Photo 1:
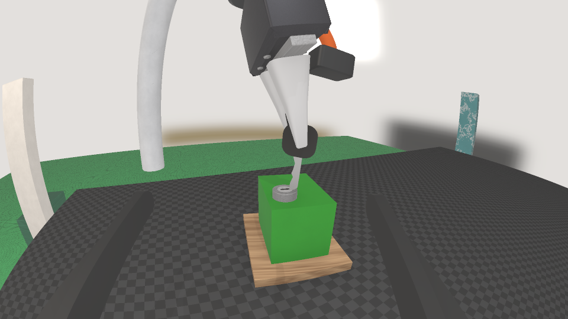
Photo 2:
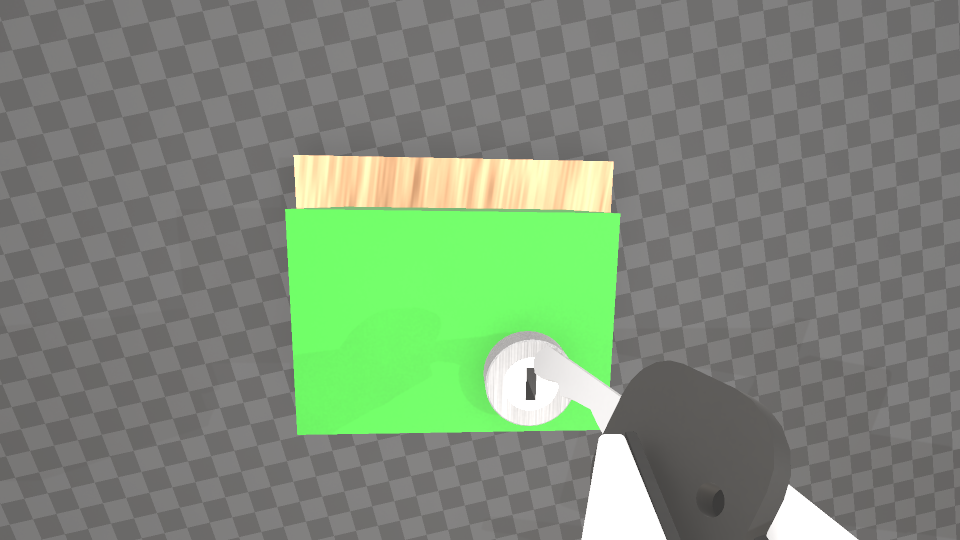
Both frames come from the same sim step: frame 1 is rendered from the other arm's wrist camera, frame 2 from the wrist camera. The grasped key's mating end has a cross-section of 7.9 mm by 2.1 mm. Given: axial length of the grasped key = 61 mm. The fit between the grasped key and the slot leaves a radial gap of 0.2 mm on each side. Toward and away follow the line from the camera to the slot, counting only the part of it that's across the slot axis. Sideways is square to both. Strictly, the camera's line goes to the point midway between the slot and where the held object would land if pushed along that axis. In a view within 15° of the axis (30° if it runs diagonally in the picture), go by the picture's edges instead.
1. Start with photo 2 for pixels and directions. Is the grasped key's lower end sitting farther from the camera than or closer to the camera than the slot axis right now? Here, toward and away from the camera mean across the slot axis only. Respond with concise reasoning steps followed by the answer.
Photo 2: tip at (539, 357), slot at (531, 384)
Photo 1: tip at (292, 188), slot at (284, 189)
Let g be the gap along the axis, d the offset away from photo 2's camera, and s the offset to the right in photo 2
s ≈ 4.5 mm
In photo 2 it looks -5.0 mm out along the axis: 0.42 g + 0.91 d - 0.04 s = -5.0
In photo 1 it looks 0.5 mm out along the axis: 0.92 g - 0.26 d - 0.3 s = 0.5
Solving: g = 0.5 mm, d = -5.5 mm
So: Closer
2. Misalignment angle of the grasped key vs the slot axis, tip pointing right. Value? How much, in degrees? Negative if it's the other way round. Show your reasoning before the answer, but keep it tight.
Tip at (539, 357)
50 mm back along its center line: (686, 477)
If it were straight, that would be at (607, 487)
The difference has a component of 78.5 px right
At about 7.4 px/mm, that's 78.5 / 7.4 = 10.6 mm
Its rear end leans asin(10.6 / 50) = 12° that way, so its tip points left
So: -12
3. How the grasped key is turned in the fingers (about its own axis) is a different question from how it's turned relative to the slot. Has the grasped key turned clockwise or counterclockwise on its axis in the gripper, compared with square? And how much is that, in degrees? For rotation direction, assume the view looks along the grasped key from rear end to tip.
Clockwise, 26°
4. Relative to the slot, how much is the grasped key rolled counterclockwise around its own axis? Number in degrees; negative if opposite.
-27
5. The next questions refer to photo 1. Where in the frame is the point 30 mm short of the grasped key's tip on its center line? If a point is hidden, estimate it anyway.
(297, 159)
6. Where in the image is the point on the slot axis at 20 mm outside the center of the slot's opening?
(285, 168)
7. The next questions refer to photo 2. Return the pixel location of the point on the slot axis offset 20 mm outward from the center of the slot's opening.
(547, 423)
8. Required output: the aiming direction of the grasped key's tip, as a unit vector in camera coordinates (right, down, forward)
[-0.29, -0.14, 0.95]
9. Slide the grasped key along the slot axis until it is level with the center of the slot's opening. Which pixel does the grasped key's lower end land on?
(538, 357)
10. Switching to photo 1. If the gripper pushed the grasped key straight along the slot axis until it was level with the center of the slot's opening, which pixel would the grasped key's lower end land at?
(292, 189)
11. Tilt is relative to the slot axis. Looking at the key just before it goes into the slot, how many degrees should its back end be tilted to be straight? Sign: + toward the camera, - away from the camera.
-13°
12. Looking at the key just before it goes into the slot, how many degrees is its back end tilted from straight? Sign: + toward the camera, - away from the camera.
+13°
